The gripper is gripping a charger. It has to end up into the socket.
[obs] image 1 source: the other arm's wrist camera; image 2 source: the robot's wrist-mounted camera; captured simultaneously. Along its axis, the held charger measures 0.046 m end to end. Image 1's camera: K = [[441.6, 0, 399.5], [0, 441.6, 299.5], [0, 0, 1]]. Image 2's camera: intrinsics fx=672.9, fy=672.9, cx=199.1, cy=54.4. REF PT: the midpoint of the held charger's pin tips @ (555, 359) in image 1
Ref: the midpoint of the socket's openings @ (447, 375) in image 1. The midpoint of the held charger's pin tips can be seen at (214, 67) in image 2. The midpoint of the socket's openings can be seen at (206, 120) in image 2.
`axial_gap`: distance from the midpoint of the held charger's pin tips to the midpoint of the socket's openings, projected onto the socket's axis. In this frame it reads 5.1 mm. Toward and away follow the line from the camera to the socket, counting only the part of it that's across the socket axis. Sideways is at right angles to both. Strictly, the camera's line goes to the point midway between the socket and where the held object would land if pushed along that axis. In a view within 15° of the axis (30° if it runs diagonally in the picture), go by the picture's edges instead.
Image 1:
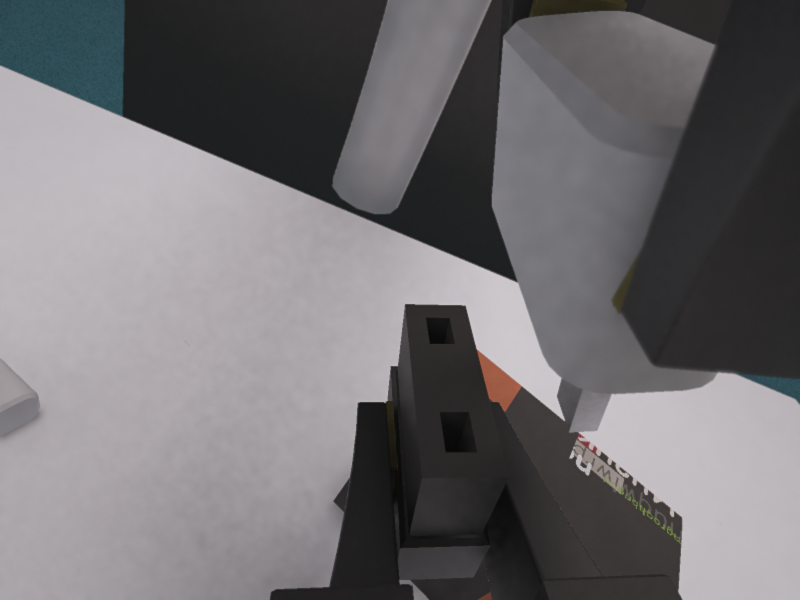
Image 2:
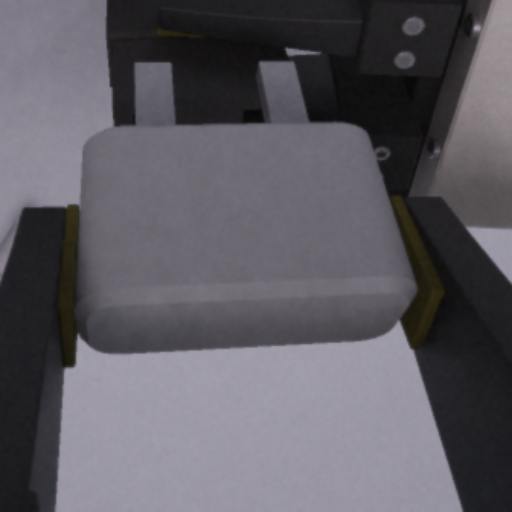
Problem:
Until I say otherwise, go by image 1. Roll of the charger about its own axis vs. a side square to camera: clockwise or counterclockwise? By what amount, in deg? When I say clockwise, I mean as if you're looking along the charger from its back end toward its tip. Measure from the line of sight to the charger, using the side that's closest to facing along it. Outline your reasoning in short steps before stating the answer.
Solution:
Across its tip, its midline runs from (543, 359) to (567, 358)
Square to the camera, that would run from (543, 356) to (567, 362)
So it's rolled about 25° counterclockwise
Answer: Counterclockwise, 25°
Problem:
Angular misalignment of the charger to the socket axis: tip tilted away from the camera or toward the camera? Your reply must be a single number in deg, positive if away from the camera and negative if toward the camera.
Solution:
4
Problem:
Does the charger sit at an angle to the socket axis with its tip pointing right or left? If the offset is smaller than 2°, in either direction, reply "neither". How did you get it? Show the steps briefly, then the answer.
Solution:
Tip at (555, 359)
30 mm back along its center line: (593, 198)
If it were straight, that would be at (629, 197)
The difference has a component of 34.9 px left
At about 8.63 px/mm, that's 34.9 / 8.63 = 4.0 mm
Its back end leans asin(4.0 / 30) = 8° that way, so its tip points right
Answer: Right
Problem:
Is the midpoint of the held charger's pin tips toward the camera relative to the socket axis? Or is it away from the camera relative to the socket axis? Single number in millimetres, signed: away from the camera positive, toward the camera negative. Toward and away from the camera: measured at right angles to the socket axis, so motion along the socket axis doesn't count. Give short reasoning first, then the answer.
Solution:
Image 1: tip at (555, 359), socket at (447, 375)
Image 2: tip at (214, 67), socket at (206, 120)
Let g be the gap along the axis, d the offset away from image 1's camera, and s the offset to the right in image 1
s ≈ 15.8 mm
In image 1 it looks 7.0 mm out along the axis: 0.65 g + 0.75 d - 0.12 s = 7.0
In image 2 it looks -9.1 mm out along the axis: 0.68 g - 0.41 d - 0.6 s = -9.1
Solving: g = 5.1 mm, d = 7.5 mm
Answer: 7.5
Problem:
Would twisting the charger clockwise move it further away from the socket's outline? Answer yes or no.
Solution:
Yes
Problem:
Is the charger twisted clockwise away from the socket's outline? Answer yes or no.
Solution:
Yes
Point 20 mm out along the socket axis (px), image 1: (468, 285)
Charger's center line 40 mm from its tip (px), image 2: (242, 278)
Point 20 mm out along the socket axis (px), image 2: (216, 197)
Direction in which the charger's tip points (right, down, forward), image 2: [-0.08, -0.71, 0.70]
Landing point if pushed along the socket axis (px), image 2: (211, 50)
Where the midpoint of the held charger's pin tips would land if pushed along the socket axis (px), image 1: (546, 378)
